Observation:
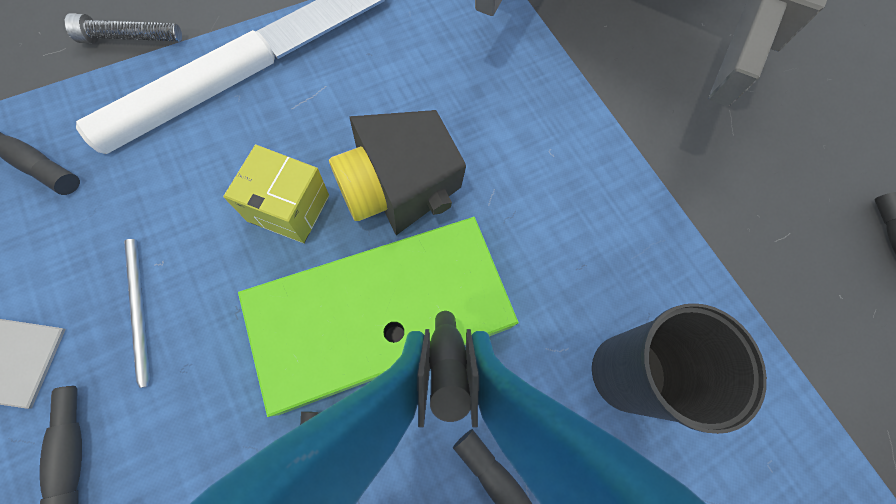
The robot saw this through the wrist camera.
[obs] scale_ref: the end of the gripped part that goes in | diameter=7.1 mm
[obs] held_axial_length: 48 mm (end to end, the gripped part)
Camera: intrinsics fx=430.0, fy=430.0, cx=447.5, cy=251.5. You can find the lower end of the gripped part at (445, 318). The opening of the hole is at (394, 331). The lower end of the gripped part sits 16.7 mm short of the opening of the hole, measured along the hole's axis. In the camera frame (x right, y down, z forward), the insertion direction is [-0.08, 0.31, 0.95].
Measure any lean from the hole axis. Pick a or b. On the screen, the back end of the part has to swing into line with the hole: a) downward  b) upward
b
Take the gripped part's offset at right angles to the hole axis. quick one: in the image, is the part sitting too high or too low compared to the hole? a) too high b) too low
a
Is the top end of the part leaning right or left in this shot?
Left.
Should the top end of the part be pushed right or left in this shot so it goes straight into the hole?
Right.
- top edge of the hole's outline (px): (394, 321)
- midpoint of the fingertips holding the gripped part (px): (447, 349)
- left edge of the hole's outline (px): (383, 331)
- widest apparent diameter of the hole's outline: 22 px
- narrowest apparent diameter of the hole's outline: 21 px
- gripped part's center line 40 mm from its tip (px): (449, 384)
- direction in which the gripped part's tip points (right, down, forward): [-0.04, -0.27, 0.96]
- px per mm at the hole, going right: 2.7
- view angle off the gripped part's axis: 25 degrees
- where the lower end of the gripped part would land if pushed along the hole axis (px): (442, 326)
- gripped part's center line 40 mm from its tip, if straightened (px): (456, 293)
